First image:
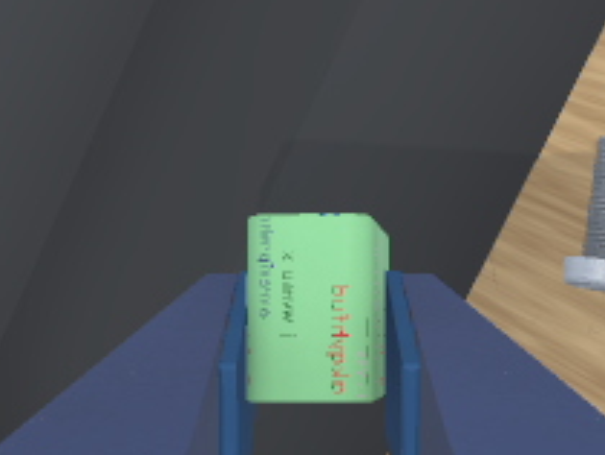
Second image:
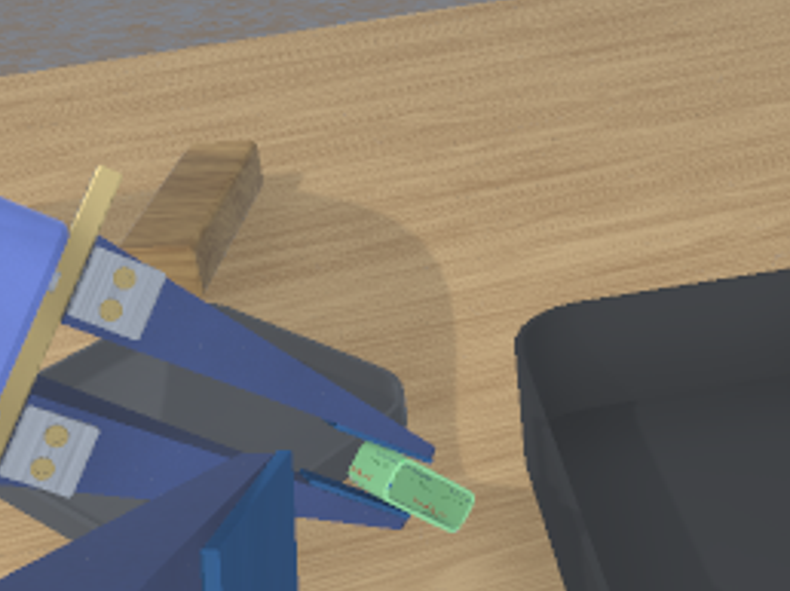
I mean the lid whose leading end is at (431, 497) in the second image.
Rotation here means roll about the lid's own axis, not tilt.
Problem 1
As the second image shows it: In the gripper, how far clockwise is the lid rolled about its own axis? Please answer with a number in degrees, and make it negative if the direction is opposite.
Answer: +7.3

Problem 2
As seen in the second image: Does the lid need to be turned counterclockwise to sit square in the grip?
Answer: yes
